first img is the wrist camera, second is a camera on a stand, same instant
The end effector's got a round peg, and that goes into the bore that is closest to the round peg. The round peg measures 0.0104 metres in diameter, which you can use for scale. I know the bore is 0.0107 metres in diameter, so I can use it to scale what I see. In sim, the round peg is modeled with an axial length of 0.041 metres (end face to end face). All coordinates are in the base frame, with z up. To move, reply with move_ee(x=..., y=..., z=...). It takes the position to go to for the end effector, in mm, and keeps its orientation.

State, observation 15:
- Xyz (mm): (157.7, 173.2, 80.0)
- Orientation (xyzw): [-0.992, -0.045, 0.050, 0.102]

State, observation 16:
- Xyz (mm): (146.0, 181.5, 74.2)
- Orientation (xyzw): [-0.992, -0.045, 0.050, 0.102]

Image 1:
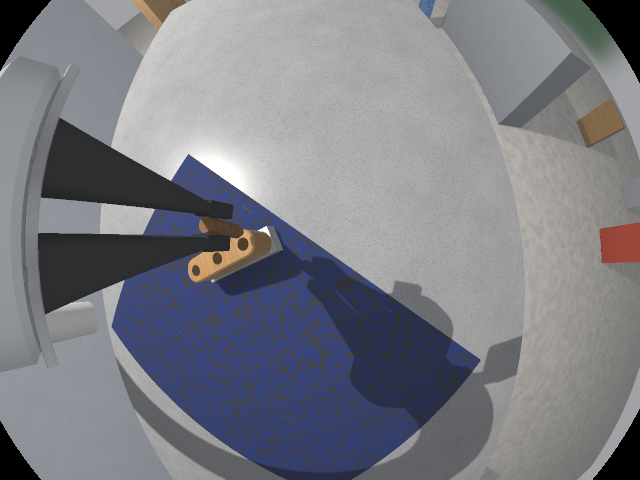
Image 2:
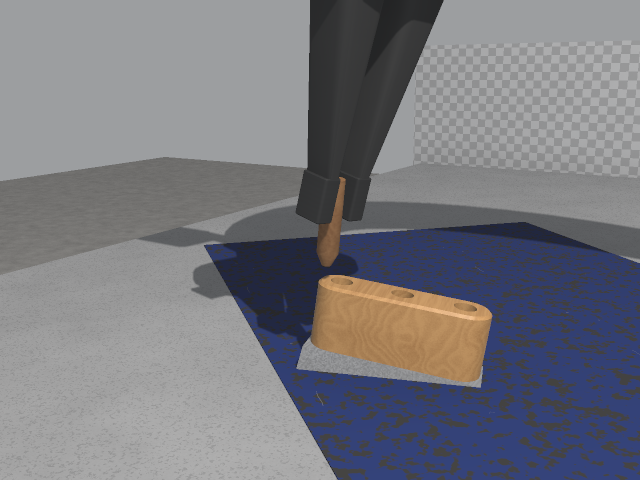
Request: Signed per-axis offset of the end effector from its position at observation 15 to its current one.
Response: (-11.7, 8.3, -5.8)
